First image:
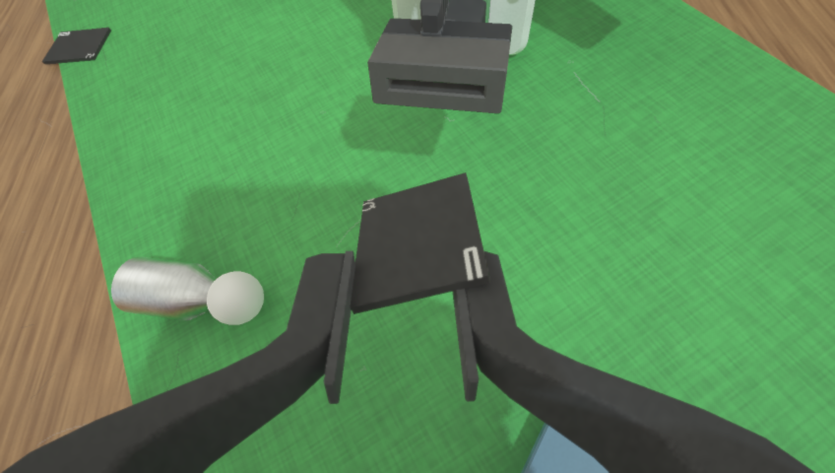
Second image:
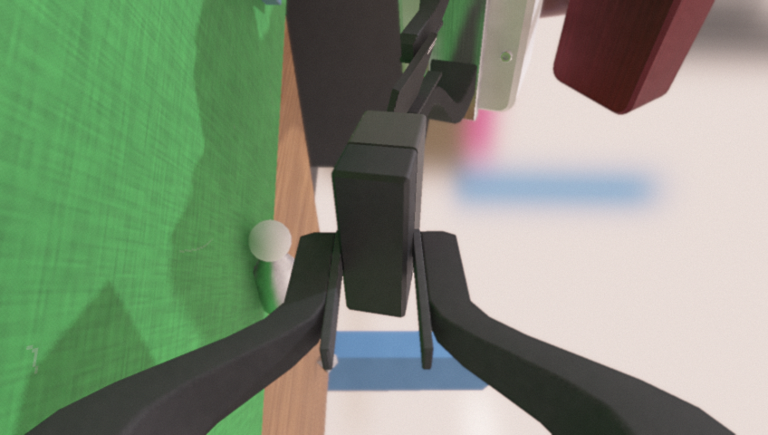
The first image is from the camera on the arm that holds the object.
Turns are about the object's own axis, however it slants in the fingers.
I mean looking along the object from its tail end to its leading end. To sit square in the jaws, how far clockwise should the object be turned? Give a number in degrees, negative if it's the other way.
17
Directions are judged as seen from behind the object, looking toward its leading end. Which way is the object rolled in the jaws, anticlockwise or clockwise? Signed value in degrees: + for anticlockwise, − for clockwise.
17
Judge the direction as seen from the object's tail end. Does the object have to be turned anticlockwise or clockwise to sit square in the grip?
Clockwise
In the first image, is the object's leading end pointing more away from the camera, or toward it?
Away
